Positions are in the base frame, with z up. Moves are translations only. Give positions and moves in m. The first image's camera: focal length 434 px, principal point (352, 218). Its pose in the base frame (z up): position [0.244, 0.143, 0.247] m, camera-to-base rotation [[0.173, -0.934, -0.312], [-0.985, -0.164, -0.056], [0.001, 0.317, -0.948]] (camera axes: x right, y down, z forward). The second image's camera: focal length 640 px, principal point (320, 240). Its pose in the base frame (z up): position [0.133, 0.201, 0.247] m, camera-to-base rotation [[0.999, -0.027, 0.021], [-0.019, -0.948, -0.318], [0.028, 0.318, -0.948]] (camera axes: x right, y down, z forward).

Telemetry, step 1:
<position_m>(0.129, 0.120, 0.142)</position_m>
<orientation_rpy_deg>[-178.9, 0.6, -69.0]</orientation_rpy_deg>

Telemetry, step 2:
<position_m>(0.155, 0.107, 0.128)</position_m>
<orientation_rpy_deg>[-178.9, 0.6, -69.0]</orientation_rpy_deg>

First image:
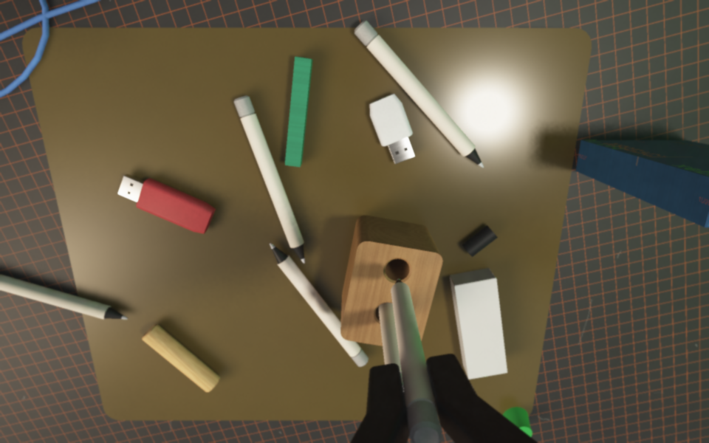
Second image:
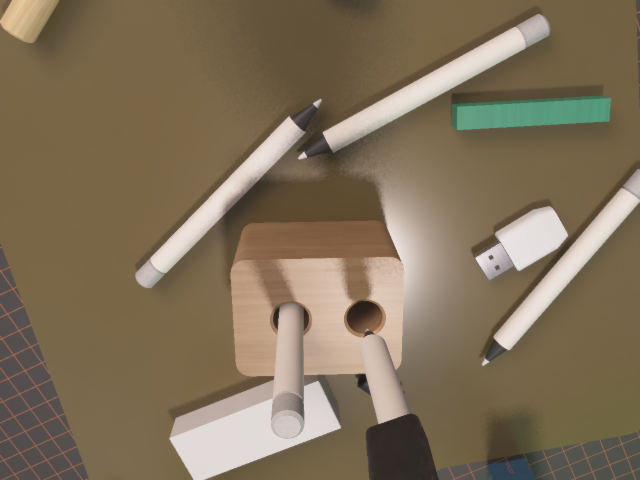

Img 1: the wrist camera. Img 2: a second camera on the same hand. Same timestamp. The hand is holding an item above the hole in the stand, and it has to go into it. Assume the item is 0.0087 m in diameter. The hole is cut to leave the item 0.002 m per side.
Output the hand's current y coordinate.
0.107
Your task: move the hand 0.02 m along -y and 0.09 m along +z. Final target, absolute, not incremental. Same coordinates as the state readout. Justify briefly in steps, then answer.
Now at (0.155, 0.107, 0.128)
Move by (0.000, -0.020, 0.090)
x: 0.155 + 0.000 = 0.155
y: 0.107 - 0.020 = 0.087
z: 0.128 + 0.090 = 0.218
=> (0.155, 0.087, 0.218)
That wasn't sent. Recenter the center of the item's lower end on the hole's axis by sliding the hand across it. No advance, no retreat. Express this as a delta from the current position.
(0.000, -0.001, 0.000)
